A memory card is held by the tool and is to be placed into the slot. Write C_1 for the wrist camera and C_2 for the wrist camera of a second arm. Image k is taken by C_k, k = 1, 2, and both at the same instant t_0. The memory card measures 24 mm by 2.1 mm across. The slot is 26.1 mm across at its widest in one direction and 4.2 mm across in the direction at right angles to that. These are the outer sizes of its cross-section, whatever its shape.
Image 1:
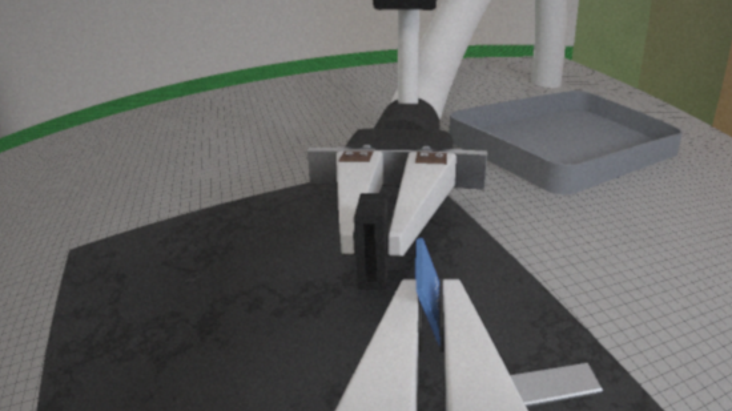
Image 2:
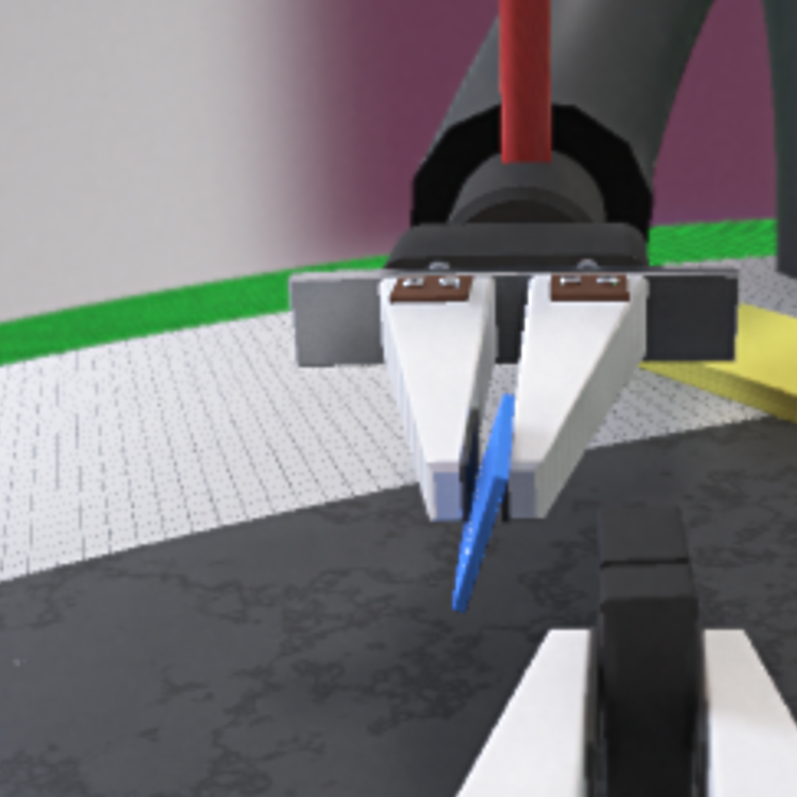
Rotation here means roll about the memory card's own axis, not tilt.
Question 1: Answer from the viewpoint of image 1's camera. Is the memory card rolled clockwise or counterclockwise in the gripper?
Counterclockwise

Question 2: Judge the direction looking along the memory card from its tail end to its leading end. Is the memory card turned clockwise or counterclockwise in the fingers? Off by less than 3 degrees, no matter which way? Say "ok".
Counterclockwise

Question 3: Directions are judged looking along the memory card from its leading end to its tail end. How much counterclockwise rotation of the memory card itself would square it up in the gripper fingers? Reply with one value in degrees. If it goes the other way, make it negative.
17.9
